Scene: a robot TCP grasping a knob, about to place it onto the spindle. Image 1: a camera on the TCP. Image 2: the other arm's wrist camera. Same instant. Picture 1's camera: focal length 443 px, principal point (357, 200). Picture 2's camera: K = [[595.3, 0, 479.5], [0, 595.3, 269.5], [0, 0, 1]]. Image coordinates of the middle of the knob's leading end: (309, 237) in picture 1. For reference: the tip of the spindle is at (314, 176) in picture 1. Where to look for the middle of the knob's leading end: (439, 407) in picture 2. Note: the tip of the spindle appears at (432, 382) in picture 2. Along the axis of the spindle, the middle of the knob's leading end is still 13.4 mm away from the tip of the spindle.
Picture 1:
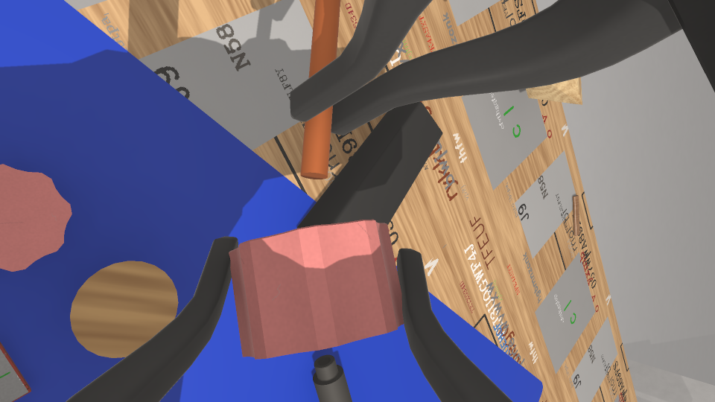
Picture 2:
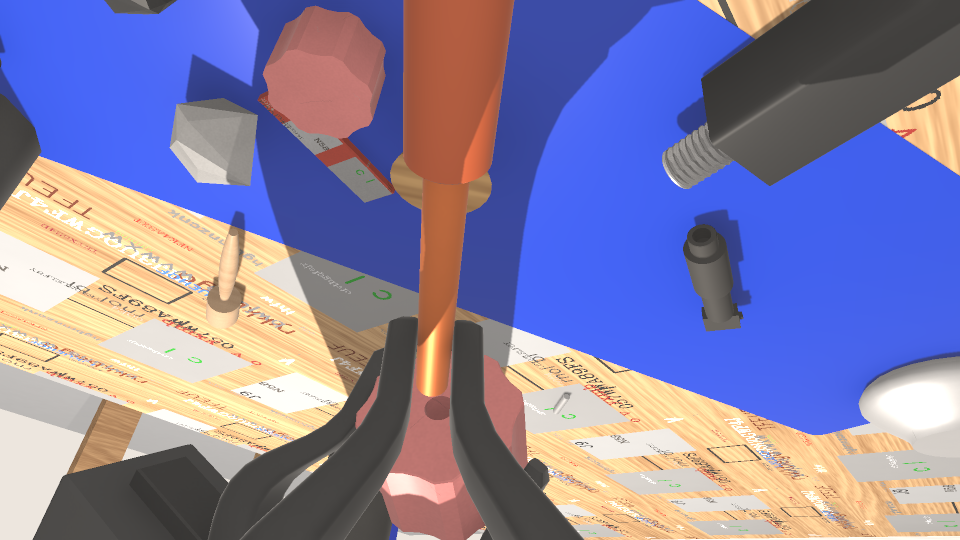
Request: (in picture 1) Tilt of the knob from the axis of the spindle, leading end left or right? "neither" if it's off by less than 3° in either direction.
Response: Left

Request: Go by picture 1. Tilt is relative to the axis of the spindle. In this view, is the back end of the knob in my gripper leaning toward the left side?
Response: No

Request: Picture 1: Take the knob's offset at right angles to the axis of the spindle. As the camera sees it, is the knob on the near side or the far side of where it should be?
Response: the far side

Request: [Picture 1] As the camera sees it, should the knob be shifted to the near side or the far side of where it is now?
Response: the near side
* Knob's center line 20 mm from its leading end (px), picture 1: (325, 330)
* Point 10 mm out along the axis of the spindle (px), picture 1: (310, 220)
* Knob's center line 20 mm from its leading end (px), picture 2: (450, 464)
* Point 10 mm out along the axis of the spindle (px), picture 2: (430, 409)
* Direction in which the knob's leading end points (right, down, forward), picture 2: [-0.09, -0.79, -0.61]
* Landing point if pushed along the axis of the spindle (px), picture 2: (442, 372)
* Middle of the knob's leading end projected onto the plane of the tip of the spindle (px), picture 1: (314, 179)

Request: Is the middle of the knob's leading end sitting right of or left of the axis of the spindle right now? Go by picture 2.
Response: Right

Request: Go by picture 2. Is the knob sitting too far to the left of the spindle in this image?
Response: No

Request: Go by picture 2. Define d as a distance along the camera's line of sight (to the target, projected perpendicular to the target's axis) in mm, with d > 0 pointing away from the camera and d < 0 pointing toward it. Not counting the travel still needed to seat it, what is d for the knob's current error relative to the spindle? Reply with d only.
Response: 2.4

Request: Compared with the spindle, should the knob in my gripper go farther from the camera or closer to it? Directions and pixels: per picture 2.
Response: It should go closer to the camera.
